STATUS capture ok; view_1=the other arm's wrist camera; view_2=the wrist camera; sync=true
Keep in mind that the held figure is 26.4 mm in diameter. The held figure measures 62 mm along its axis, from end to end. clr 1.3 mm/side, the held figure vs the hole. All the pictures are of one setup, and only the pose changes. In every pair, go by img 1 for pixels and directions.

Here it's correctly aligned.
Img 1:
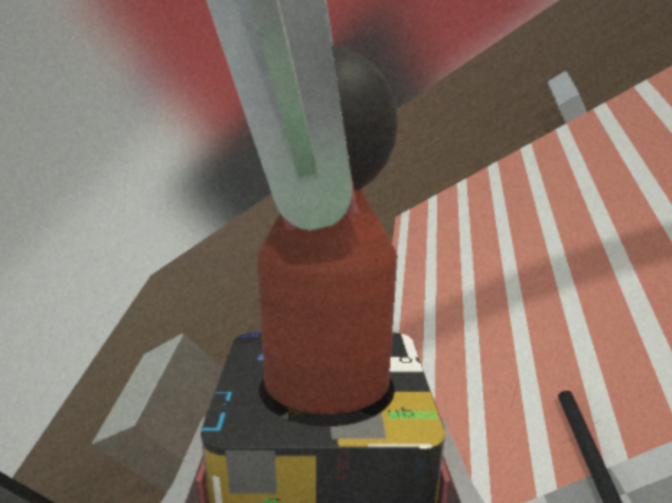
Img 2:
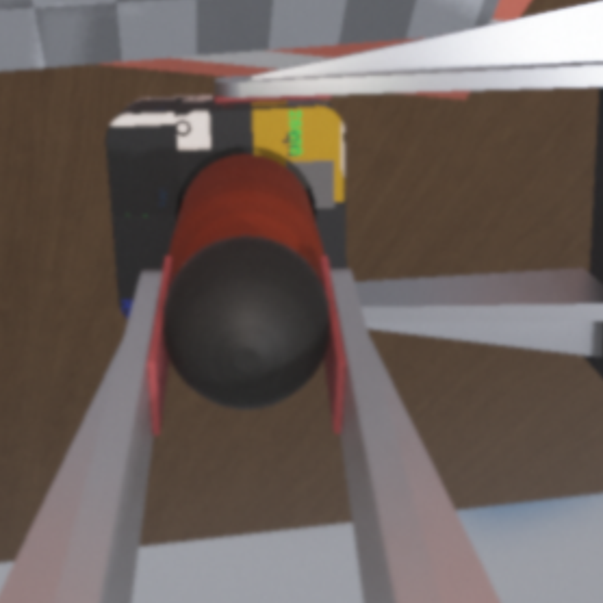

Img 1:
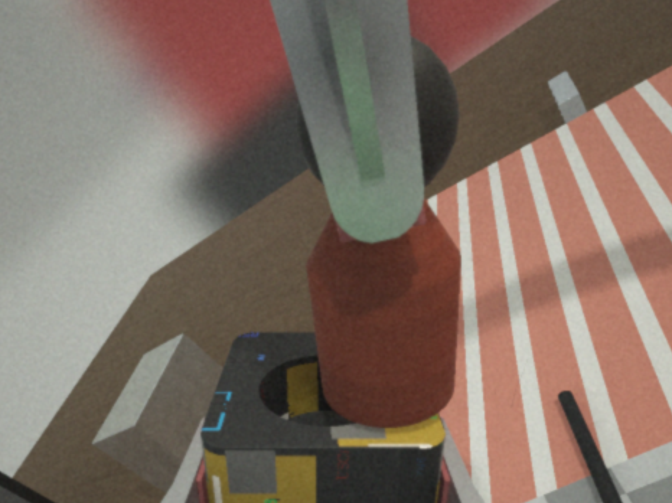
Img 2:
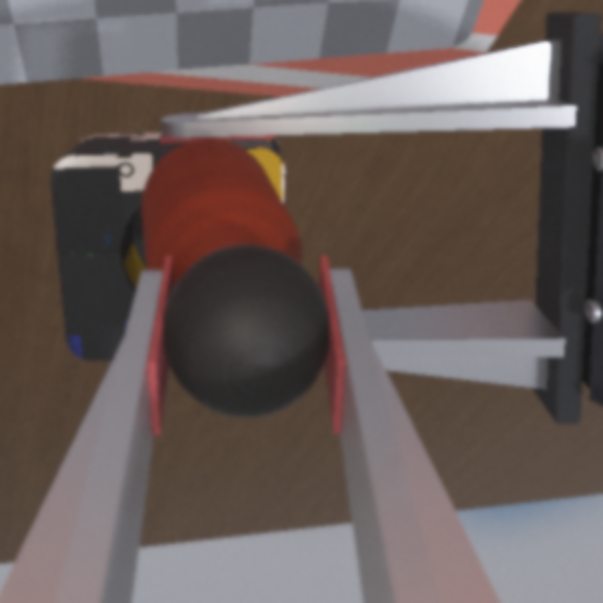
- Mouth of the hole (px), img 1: [326, 386]
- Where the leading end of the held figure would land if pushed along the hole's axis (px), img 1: [386, 398]

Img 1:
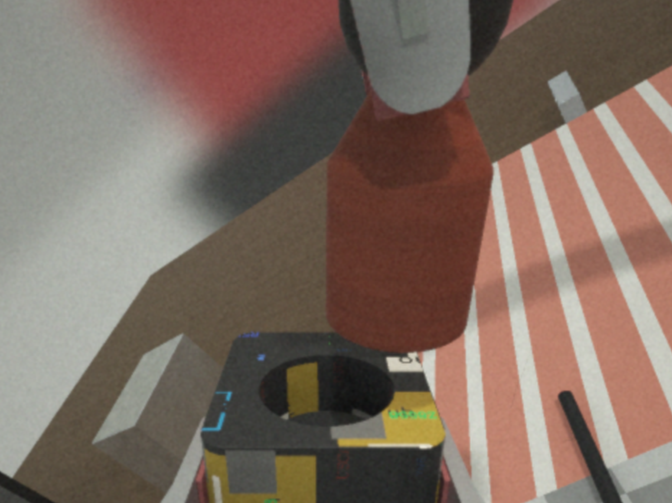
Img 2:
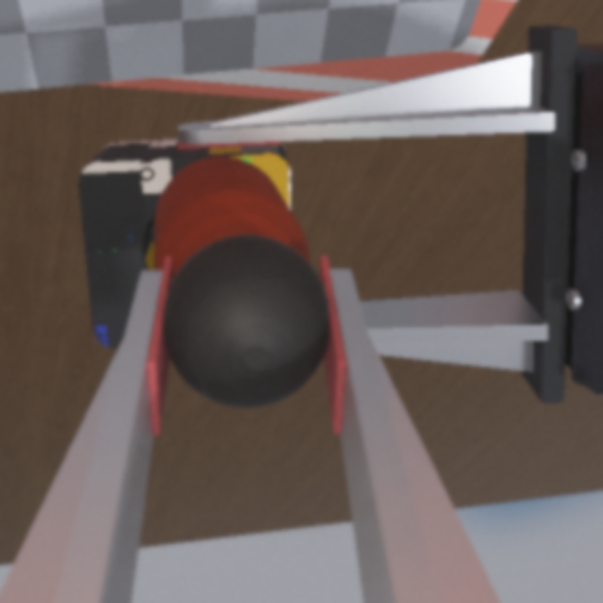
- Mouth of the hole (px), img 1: [326, 386]
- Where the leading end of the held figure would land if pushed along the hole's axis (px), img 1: [389, 399]

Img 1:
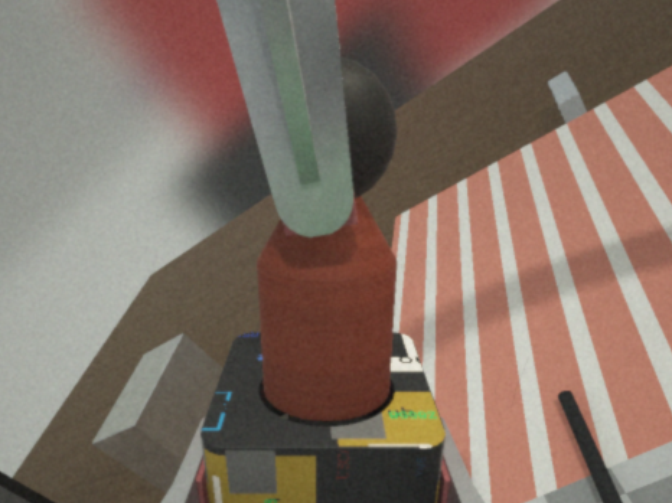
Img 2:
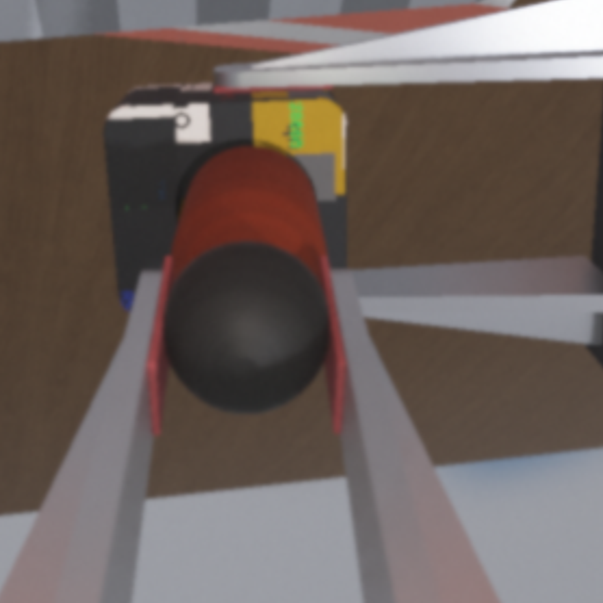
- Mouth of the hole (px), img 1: [326, 386]
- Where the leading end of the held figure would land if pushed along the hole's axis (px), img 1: [326, 389]

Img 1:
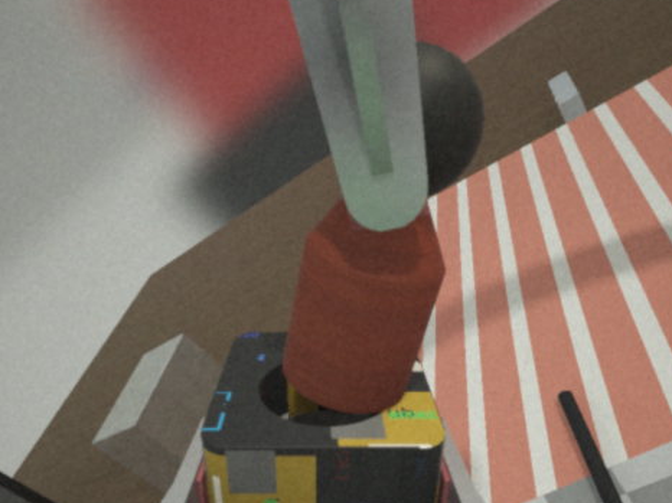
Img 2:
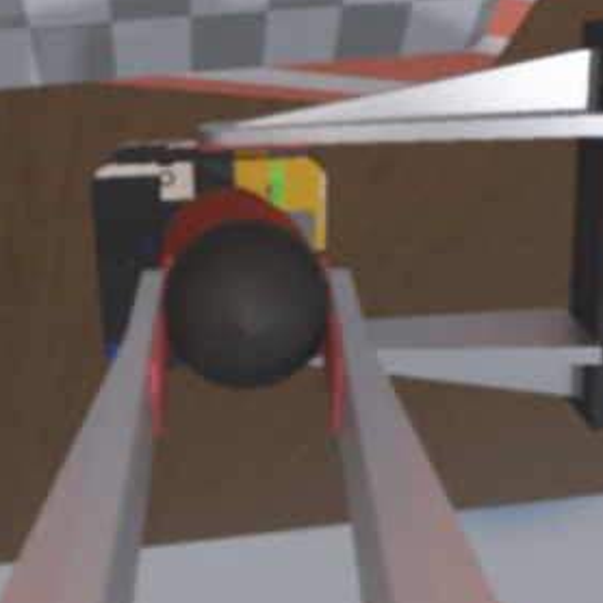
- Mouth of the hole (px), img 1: [326, 386]
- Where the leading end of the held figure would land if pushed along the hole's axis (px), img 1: [343, 386]
